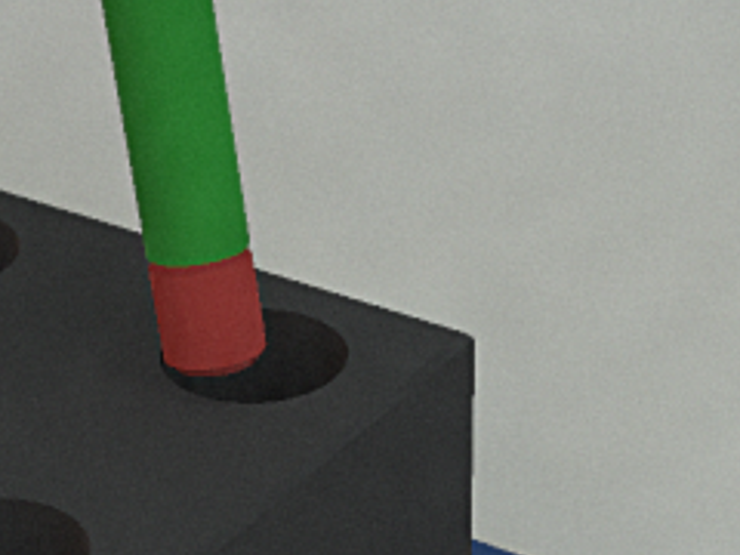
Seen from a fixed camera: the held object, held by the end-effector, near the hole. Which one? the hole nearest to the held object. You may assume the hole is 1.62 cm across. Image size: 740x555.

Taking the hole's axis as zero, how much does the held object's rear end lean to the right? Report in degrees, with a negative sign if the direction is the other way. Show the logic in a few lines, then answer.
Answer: Bottom at (217,362)
20 mm back along its center line: (177,124)
If it were straight, that would be at (204,137)
The difference has a component of 26.4 px to the left
At about 12.68 px/mm, that's 26.4 / 12.68 = 2.1 mm
Its rear end leans asin(2.1 / 20) = 6° that way, so its bottom points to the right
Answer: -6

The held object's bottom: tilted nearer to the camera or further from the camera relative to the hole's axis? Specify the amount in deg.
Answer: 10° nearer

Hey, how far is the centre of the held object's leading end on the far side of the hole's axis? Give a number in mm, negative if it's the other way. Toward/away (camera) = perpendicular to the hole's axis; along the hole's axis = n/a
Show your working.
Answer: Bottom at (217,362), hole at (254,354)
Gap along the axis ≈ 1.9 mm
Pushed straight in, it lands at (218,381)
Its miss has a component of 25.5 px nearer to the camera
Scale that way ≈ 5.97 px/mm
Offset = 25.5 / 5.97 = 4.3 mm
Answer: -4.3

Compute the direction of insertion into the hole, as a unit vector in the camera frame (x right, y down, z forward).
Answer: [0.00, 0.76, 0.64]

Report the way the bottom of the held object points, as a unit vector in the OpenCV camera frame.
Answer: [0.12, 0.86, 0.50]

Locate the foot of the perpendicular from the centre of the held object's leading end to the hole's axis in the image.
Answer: (253,335)

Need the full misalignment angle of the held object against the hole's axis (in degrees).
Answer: 12
